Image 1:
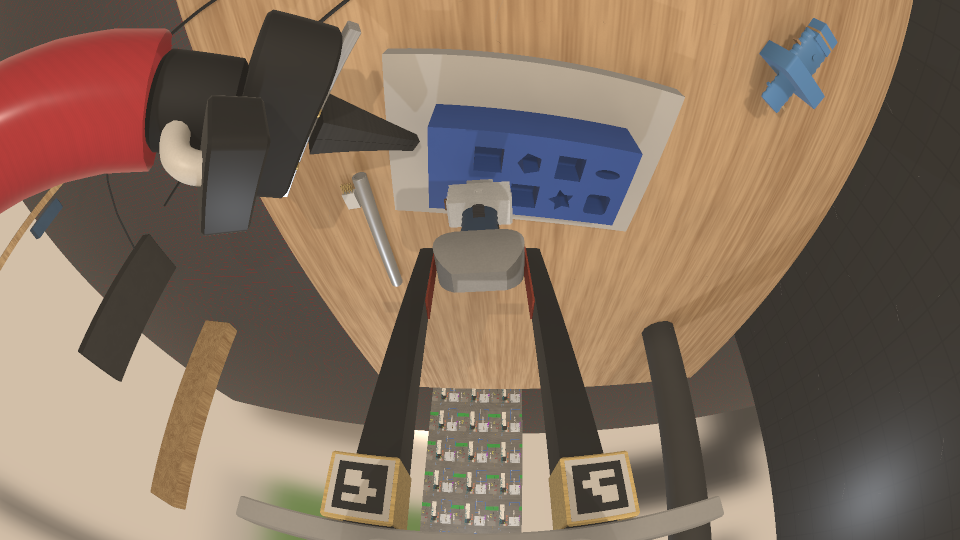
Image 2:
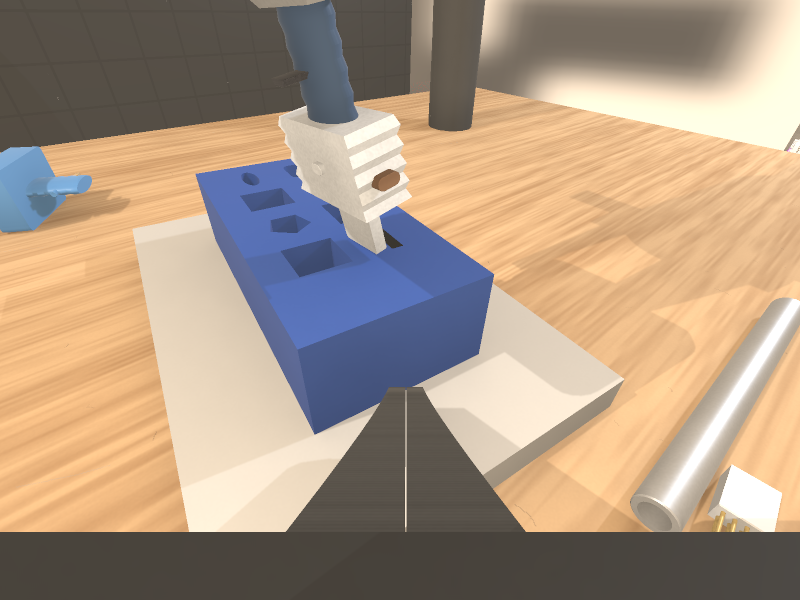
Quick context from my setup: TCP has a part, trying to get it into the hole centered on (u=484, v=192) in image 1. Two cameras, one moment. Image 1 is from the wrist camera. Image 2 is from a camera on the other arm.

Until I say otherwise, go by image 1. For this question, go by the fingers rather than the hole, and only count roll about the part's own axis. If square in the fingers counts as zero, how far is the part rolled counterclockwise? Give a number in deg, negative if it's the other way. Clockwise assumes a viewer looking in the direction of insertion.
+3.8

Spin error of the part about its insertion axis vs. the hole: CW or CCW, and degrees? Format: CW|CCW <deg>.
CCW 8.5

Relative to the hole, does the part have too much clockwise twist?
No.

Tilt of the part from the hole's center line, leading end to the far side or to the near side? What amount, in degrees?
11.2 degrees to the far side

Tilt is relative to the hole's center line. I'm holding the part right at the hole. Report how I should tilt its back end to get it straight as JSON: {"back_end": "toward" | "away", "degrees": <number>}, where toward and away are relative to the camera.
{"back_end": "away", "degrees": 11.2}

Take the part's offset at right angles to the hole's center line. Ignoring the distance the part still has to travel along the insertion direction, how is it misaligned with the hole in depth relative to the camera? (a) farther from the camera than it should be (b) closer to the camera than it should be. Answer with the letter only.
b

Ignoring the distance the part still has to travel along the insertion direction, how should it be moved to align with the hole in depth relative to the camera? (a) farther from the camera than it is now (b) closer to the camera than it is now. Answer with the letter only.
a

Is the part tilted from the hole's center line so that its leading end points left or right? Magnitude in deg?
1.8 degrees left

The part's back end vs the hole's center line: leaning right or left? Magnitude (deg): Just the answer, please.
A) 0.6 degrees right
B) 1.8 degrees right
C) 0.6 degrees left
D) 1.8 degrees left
B
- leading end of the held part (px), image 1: (479, 182)
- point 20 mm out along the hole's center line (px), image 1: (483, 214)
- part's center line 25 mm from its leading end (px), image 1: (479, 202)
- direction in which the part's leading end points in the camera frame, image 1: [0.00, -0.63, 0.77]
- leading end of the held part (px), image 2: (366, 242)
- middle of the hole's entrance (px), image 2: (385, 236)
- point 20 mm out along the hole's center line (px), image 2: (384, 174)
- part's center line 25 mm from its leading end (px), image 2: (345, 162)
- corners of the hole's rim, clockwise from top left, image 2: (368, 228), (378, 225), (403, 245), (392, 248)
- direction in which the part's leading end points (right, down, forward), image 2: [0.15, 0.73, 0.67]
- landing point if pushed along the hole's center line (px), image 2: (366, 248)
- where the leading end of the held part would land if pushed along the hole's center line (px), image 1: (479, 180)

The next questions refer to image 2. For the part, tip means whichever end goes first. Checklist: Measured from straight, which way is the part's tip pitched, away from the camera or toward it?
The tip is pitched 4.2° away from the camera.
